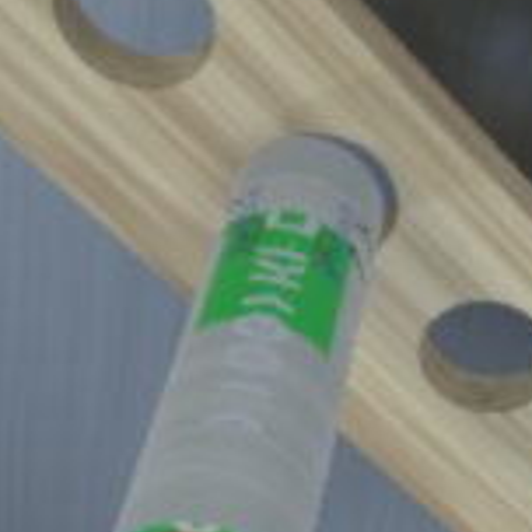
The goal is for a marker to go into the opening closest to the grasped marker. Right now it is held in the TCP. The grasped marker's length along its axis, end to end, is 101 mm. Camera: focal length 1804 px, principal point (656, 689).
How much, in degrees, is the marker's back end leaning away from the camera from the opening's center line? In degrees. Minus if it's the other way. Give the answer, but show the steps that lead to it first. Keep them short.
If it were straight, the marker would be seen about 33° from end-on
It's seen about 31° from end-on
Its back end leans 33 - 31 = 2° toward the camera, so its leading end points away from the camera
Answer: -2
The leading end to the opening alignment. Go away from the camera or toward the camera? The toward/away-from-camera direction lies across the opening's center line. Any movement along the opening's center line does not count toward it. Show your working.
Leading end at (310, 199), opening at (324, 200)
Gap along the axis ≈ 6.7 mm
Pushed straight in, it lands at (318, 167)
Its miss has a component of 29.9 px toward the camera
Scale that way ≈ 7.72 px/mm
Offset = 29.9 / 7.72 = 3.9 mm
Answer: Away
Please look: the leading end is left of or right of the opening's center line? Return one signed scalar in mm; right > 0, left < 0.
-1.5
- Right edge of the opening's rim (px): (396, 221)
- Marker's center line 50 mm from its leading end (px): (231, 481)
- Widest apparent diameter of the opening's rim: 152 px
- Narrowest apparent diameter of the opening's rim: 126 px
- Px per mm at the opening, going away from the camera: 7.6
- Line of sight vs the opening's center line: 32°
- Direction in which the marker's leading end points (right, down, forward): [0.00, -0.70, 0.72]
